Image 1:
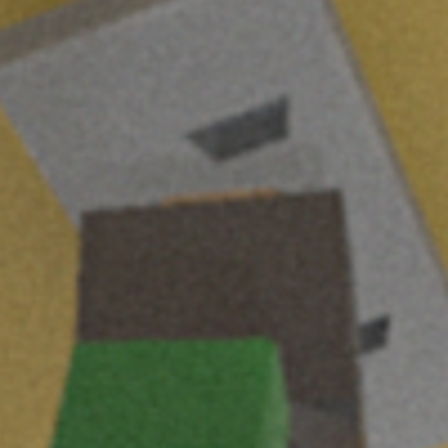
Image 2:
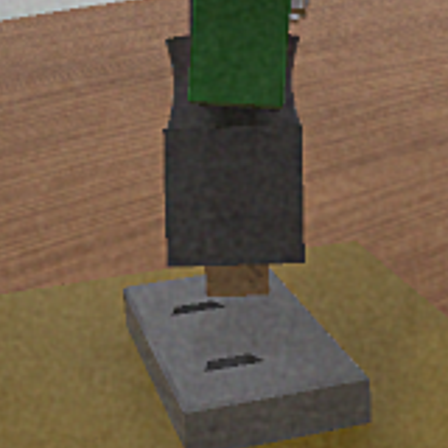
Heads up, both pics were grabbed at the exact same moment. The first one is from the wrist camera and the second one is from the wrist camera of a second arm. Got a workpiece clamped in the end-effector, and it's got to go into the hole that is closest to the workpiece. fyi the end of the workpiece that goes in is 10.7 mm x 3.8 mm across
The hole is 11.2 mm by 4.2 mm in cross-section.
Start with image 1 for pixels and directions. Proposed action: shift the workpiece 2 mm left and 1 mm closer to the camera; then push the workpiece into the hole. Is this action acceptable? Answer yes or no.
No. That move goes the wrong way. Tilt the workpiece's tail end 15° closer to the camera, pivoting on its tip. Roll it 16° counterclockwise, as seen from its tail end. Move the workpiece 2 mm right and 1 mm closer to the camera. Then slide it straight in.

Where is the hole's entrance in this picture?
(243, 133)

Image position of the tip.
(223, 206)

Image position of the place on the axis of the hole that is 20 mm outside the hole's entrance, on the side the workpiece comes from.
(244, 247)

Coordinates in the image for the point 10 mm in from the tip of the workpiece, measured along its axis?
(224, 290)

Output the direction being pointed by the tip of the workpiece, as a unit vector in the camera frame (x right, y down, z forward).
[-0.09, -0.85, 0.52]

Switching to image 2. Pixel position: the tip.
(238, 295)

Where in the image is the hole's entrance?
(231, 362)

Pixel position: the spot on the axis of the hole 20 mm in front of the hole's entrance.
(223, 252)

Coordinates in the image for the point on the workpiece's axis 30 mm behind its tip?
(233, 117)

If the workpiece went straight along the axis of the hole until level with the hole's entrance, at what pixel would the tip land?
(242, 360)

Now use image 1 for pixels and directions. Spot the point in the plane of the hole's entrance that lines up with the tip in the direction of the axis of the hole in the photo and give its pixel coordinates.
(224, 139)

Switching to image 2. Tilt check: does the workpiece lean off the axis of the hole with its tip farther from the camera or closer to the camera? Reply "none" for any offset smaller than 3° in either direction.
closer

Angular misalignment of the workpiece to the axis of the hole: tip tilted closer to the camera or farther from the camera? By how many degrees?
closer, 15°

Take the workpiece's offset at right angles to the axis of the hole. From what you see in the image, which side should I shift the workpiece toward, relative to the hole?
The left
